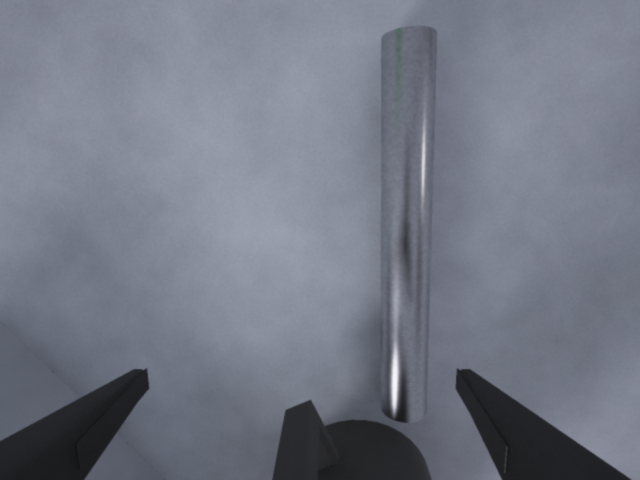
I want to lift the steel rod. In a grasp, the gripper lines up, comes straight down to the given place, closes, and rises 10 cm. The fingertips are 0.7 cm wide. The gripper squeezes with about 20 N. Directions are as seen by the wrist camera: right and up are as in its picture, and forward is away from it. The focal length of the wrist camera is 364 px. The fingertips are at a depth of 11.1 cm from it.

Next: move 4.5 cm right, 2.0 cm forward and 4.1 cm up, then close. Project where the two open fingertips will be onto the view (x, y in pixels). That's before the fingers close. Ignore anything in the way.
(297, 246) and (561, 243)

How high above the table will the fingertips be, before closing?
2.9 cm

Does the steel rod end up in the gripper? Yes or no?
No
